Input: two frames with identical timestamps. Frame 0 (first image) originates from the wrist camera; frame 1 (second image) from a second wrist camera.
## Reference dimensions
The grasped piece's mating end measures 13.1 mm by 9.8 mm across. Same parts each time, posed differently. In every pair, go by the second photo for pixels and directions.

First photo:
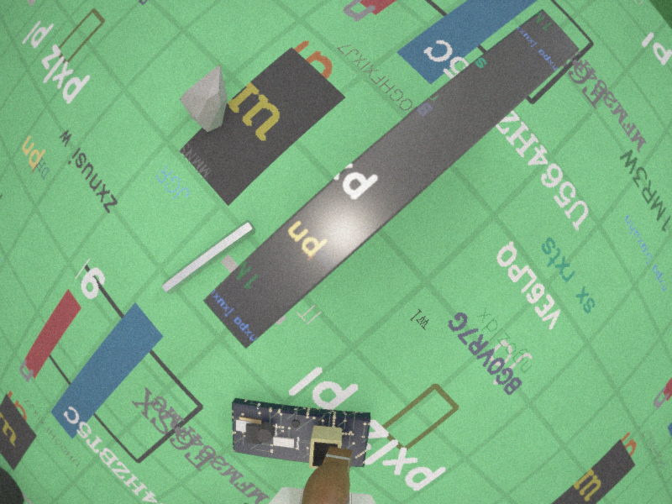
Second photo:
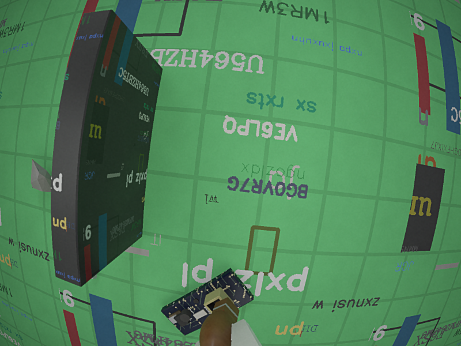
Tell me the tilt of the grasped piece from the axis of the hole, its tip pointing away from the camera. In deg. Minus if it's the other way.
-6

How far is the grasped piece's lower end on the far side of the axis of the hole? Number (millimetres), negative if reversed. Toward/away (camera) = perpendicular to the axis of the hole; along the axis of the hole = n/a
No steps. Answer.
-4

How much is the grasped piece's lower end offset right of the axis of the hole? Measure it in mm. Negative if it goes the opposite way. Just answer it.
6

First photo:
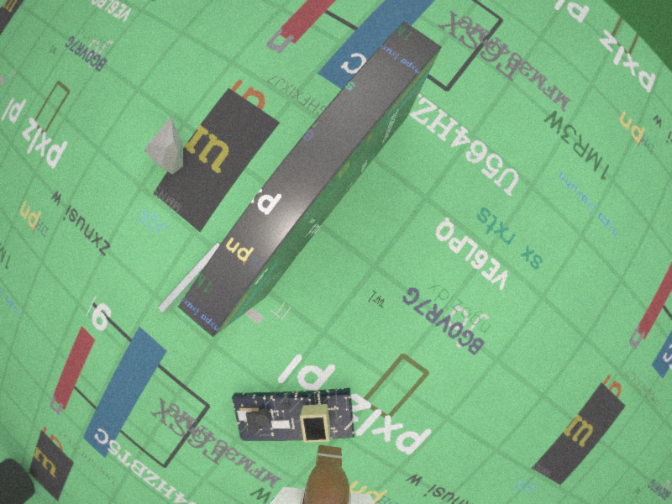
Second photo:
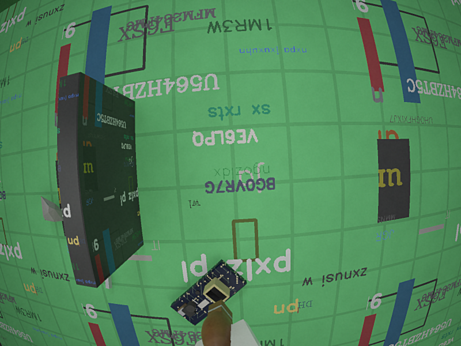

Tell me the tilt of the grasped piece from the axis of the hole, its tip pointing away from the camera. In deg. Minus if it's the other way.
1

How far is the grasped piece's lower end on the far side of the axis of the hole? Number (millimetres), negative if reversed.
-7

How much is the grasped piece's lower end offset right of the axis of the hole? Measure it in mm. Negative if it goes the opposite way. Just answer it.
4

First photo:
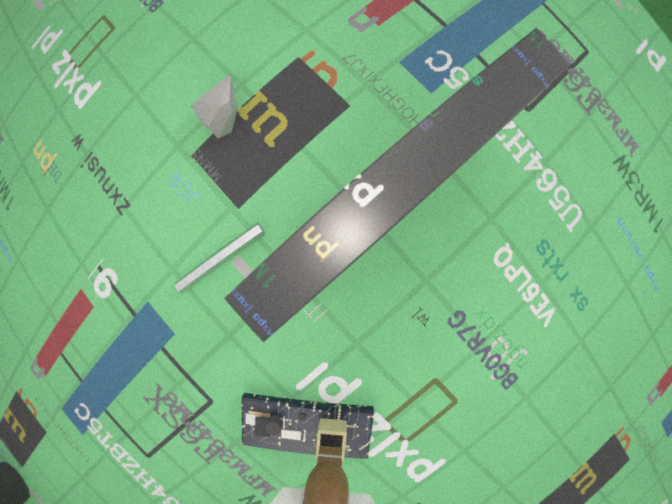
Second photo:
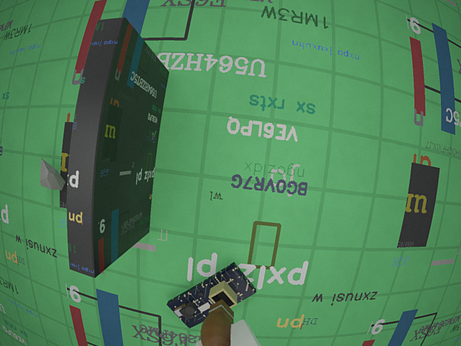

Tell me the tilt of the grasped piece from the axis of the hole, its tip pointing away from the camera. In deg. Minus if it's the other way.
0

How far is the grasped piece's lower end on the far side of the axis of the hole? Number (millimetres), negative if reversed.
0

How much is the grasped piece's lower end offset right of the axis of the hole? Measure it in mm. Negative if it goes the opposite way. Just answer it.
0

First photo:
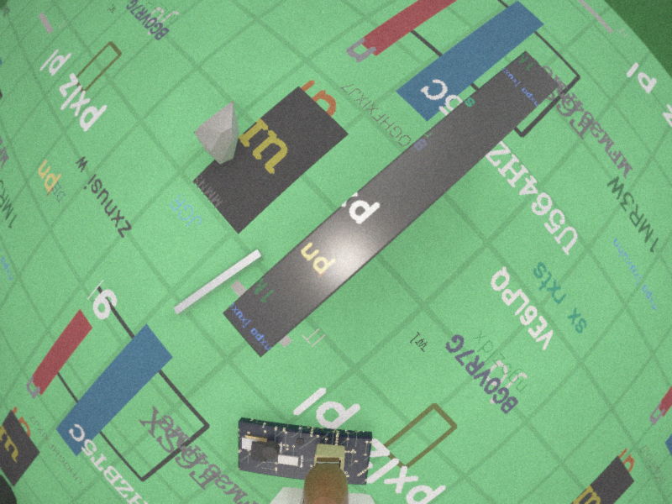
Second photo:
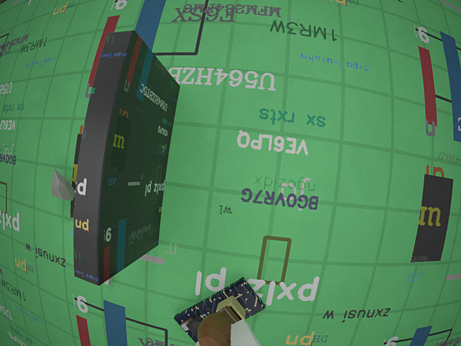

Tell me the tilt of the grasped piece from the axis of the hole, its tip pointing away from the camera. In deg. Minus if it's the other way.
8

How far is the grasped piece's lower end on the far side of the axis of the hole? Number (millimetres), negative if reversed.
-2

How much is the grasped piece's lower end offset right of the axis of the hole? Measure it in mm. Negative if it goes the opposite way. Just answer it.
-2

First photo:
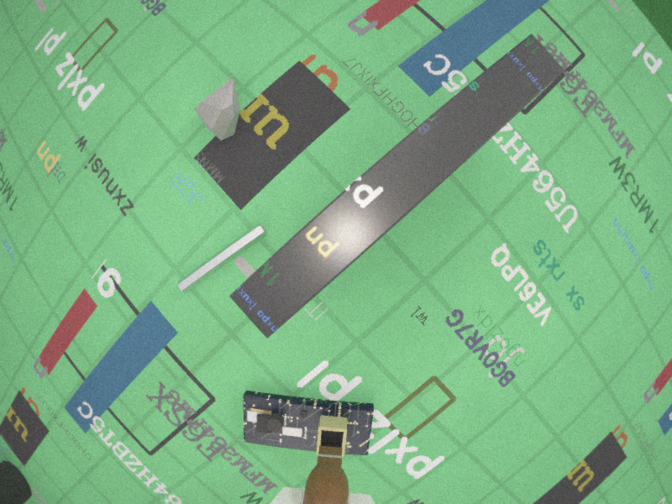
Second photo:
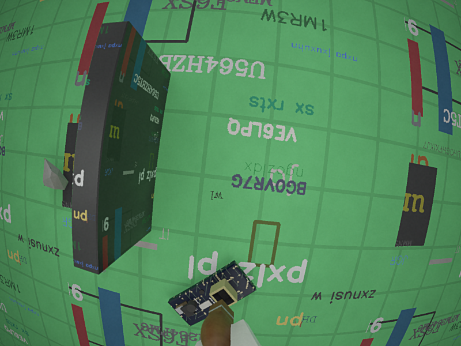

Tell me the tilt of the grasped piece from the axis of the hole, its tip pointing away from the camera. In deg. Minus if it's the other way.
0

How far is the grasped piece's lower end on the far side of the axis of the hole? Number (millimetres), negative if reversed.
0

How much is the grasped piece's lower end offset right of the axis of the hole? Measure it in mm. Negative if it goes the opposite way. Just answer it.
0
